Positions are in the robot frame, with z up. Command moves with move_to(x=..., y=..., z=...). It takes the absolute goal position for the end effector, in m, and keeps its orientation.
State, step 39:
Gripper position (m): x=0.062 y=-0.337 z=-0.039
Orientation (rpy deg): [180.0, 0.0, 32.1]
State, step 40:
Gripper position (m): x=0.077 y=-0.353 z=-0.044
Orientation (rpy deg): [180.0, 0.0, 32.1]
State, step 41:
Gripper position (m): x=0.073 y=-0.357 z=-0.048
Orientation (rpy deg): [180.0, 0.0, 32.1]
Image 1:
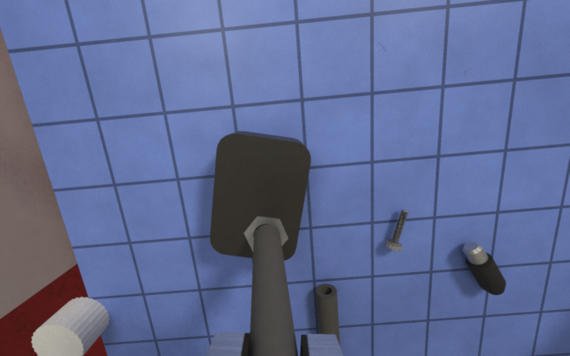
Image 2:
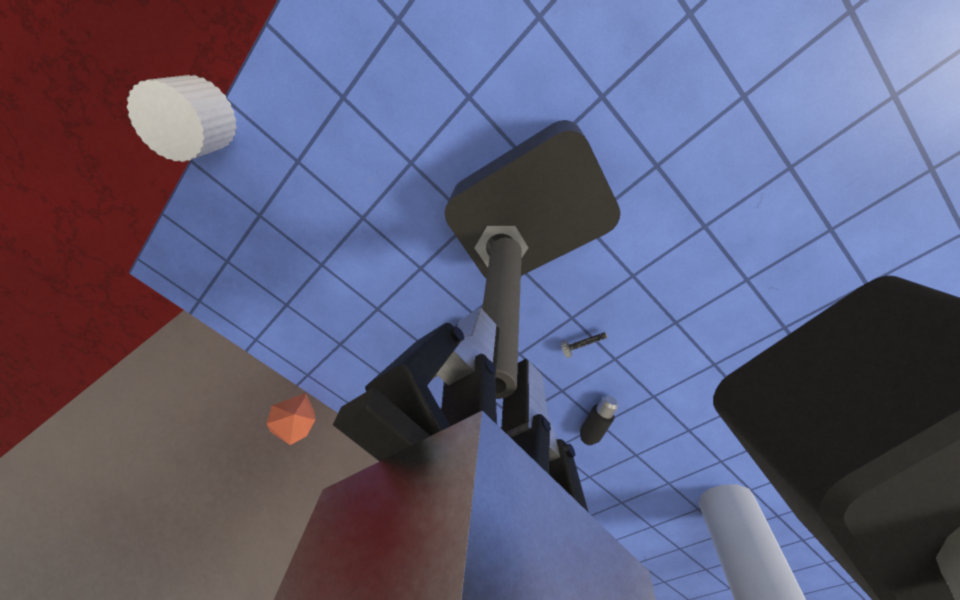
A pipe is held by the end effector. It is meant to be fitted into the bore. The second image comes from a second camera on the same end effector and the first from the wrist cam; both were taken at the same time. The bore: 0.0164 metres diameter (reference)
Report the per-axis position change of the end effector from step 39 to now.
x=0.011 y=-0.020 z=-0.009
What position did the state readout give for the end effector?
x=0.073 y=-0.357 z=-0.048
